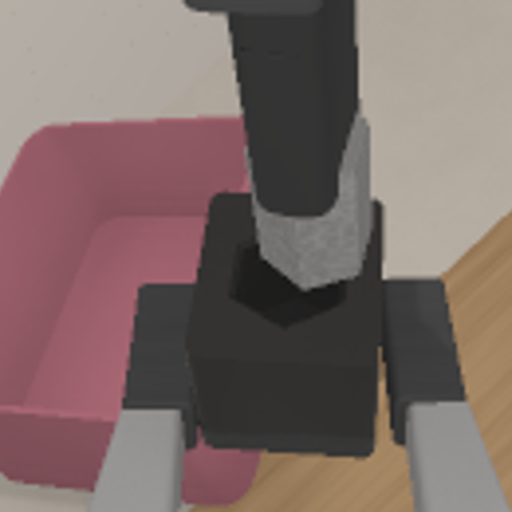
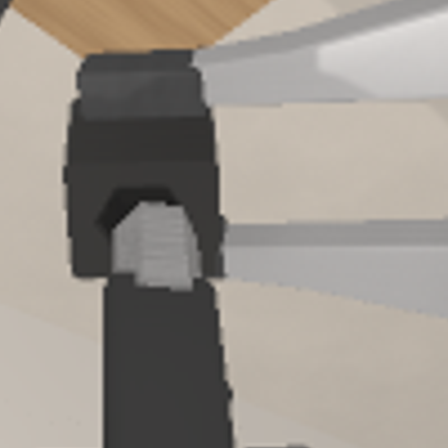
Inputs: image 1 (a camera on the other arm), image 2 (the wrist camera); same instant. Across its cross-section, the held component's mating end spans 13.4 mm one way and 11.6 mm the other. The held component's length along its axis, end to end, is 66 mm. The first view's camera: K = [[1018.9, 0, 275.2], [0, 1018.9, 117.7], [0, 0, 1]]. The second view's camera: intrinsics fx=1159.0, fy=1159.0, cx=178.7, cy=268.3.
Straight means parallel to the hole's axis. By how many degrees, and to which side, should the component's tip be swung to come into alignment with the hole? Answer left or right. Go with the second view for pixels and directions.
1.6 degrees, right
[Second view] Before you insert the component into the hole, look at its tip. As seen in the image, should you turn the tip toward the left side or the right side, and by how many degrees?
The right side, 1.6 degrees
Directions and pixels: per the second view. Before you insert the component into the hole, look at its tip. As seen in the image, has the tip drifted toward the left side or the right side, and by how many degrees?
The left side, 1.6 degrees
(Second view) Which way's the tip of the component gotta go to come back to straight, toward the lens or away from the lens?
Away
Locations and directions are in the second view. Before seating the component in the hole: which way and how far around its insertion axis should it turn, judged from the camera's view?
counterclockwise 10.3°
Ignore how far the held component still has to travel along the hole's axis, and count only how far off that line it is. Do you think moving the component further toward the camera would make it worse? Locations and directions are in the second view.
Yes
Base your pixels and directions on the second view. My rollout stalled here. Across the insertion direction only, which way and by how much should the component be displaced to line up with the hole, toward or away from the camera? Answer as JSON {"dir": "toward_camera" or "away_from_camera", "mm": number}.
{"dir": "away_from_camera", "mm": 4}
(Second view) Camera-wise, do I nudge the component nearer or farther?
farther
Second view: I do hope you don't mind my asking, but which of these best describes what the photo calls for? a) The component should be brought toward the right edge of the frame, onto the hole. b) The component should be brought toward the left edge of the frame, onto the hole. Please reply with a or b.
b
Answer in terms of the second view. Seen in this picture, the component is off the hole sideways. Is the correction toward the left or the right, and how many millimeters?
Toward the left, 2 mm
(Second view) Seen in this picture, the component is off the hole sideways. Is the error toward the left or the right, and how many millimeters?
Toward the right, 2 mm
